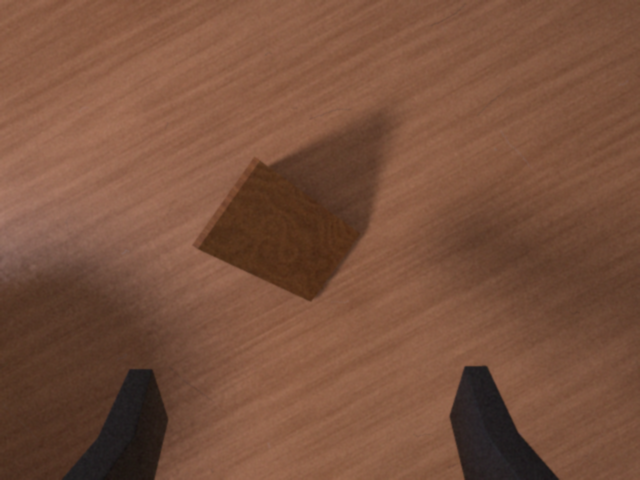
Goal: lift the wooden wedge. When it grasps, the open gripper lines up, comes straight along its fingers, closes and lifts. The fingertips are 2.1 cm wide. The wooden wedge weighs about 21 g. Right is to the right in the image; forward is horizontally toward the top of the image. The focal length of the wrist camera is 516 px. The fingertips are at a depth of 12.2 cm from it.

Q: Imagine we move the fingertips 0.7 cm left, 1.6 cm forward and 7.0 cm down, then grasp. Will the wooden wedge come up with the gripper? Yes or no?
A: No
